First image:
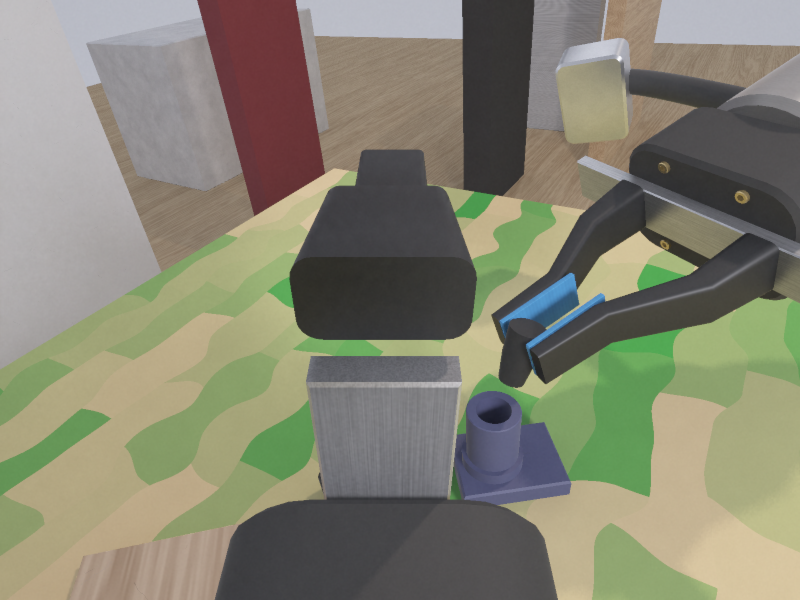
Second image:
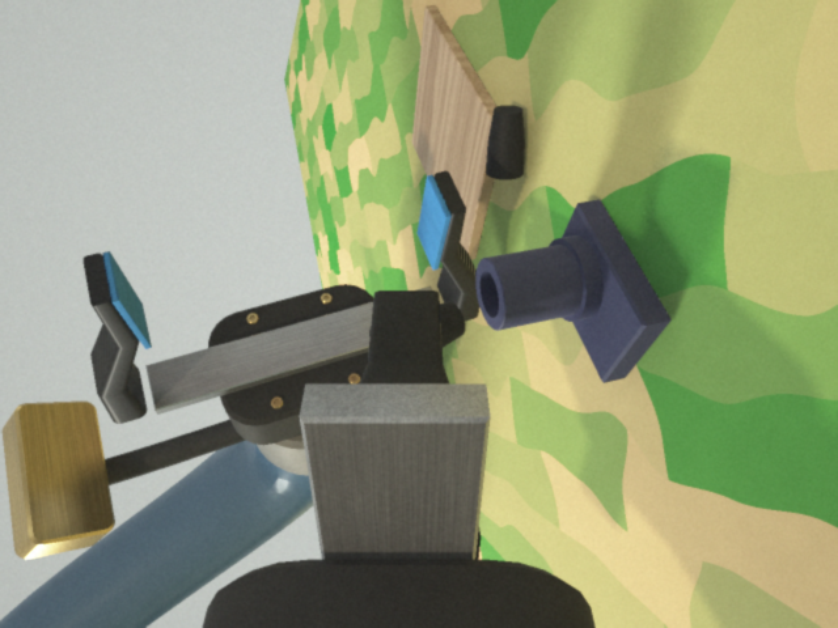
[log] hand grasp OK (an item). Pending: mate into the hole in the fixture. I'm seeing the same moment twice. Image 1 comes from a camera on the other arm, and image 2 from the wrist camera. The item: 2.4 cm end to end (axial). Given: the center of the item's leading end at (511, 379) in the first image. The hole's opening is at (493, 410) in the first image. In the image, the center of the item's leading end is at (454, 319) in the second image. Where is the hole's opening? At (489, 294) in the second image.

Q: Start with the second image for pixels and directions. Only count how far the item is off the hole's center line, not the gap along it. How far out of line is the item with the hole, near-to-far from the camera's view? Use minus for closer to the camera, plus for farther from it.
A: -5.6 mm
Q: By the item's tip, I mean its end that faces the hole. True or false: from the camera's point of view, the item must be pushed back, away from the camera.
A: True
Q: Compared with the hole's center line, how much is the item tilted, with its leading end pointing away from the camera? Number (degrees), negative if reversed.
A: +12
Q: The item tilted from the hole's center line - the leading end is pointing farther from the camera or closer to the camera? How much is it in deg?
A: 12° farther
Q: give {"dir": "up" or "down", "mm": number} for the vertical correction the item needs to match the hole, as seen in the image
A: {"dir": "up", "mm": 5.2}
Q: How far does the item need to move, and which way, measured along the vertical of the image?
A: 5.2 mm toward the top
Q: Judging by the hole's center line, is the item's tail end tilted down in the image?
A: Yes
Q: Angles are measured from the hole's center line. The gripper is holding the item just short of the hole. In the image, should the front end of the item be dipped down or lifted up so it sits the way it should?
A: down
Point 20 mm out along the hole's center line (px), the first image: (495, 374)
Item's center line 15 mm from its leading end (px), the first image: (521, 348)
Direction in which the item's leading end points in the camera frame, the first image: [-0.17, 0.87, 0.47]
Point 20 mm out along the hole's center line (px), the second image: (426, 306)
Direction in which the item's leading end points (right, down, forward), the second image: [0.84, -0.34, 0.43]
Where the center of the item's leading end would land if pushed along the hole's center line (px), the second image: (499, 310)
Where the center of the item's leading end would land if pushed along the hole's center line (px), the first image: (509, 403)
